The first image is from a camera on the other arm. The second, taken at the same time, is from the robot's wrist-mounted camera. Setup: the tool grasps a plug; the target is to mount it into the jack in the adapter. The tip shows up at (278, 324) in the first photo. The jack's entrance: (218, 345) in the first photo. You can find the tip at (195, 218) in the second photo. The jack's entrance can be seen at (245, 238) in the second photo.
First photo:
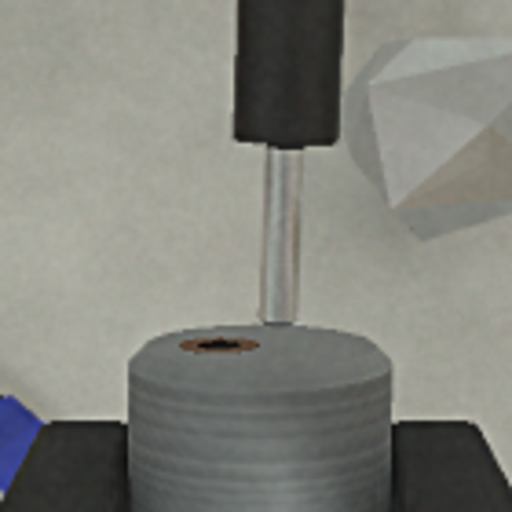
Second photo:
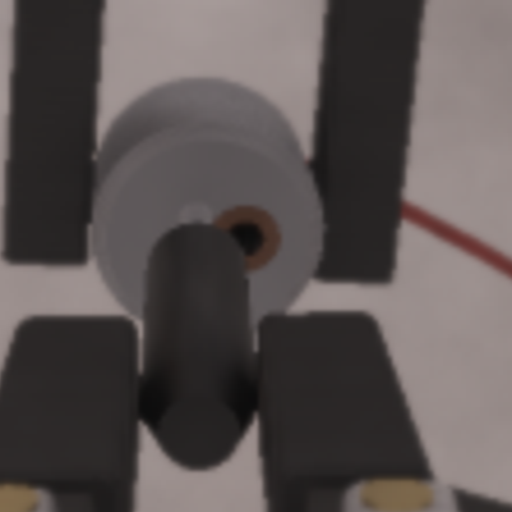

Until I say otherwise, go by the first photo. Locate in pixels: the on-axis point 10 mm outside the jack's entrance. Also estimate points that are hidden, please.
(218, 247)
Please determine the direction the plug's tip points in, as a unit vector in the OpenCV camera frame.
[-0.04, 0.98, 0.18]
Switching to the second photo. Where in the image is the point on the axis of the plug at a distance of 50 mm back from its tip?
(198, 389)
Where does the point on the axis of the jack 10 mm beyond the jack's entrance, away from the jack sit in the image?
(250, 268)
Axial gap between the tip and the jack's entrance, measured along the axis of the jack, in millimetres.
3 mm
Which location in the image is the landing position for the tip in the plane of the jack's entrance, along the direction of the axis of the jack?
(195, 210)
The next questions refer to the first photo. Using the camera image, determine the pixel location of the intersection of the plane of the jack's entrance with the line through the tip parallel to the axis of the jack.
(278, 351)
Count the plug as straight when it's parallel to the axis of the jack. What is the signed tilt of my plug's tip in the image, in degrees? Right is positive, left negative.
-2°
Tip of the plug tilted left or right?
Left
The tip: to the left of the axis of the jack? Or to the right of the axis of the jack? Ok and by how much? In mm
Right, 6 mm
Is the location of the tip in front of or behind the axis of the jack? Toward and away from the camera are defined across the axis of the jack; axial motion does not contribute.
In front
